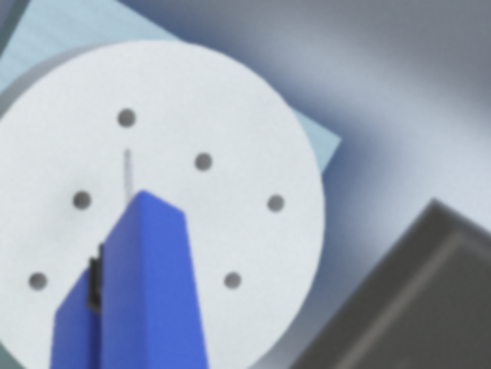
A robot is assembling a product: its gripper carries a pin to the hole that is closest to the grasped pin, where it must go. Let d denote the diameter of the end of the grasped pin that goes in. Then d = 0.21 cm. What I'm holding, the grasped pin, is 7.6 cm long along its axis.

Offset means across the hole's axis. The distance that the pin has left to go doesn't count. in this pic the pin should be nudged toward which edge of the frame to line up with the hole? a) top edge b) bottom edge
a
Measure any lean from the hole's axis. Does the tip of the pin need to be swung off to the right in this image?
No.
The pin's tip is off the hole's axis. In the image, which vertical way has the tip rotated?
Up
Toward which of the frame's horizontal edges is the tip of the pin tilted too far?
Toward the top edge
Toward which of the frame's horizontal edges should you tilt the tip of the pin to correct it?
Toward the bottom edge
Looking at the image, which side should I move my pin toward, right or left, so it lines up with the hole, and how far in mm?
Right, 3.6 mm
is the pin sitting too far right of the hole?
no
